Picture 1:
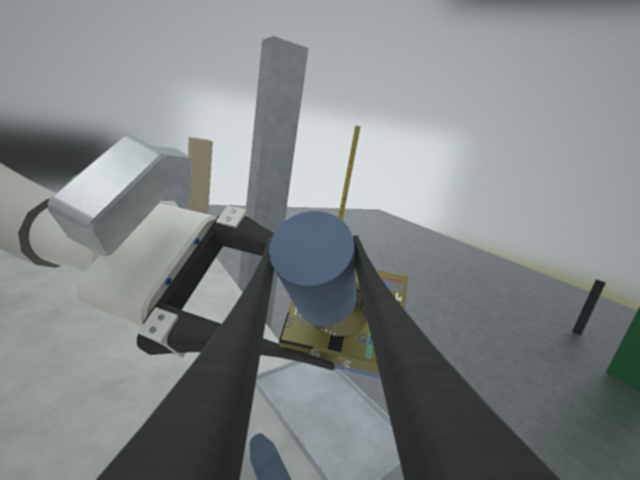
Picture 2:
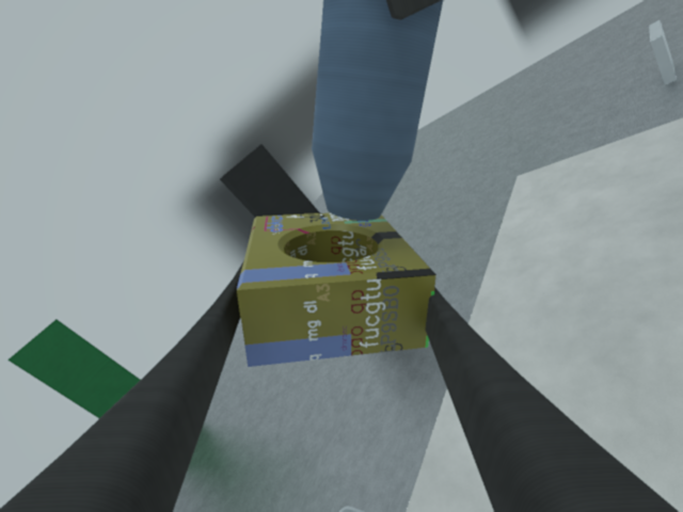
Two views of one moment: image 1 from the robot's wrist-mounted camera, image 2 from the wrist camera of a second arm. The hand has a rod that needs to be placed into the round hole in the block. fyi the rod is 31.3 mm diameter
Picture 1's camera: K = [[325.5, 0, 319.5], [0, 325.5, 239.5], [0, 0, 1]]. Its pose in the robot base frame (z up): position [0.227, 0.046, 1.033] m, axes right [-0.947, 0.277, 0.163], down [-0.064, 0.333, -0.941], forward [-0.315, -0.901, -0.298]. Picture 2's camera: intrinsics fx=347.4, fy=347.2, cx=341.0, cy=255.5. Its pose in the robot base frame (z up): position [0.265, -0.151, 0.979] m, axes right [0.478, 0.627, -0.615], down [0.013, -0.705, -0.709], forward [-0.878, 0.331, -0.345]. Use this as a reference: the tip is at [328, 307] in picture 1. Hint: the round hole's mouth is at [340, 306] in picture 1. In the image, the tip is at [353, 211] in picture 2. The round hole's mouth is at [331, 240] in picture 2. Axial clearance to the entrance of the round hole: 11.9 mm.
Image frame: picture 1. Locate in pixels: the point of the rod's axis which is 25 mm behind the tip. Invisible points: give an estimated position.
[323, 289]
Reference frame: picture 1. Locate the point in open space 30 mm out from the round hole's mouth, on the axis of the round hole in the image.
[340, 280]
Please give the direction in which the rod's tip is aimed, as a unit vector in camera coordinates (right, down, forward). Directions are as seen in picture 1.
[0.12, 0.51, 0.85]
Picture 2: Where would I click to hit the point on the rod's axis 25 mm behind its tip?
[364, 133]
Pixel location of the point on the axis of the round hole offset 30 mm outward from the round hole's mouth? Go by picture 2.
[329, 154]
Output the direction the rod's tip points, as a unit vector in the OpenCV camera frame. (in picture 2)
[-0.12, 0.90, 0.42]
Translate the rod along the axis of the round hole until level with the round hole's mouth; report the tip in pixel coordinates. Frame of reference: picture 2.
[353, 244]
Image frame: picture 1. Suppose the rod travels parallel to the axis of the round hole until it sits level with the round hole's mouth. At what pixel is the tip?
[329, 316]
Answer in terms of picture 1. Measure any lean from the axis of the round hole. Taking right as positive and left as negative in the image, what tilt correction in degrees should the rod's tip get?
-4.2°
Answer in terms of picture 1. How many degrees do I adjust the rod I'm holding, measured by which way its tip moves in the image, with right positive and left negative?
-4.2°
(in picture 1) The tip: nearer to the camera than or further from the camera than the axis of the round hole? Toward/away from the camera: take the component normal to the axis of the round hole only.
nearer
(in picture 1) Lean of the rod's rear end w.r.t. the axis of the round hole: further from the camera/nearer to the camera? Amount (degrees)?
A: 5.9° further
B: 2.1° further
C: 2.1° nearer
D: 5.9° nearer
D
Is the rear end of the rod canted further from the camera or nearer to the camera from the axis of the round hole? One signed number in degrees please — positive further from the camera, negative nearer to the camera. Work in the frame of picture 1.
-5.9
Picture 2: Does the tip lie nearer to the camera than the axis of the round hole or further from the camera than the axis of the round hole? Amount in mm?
3.7 mm nearer
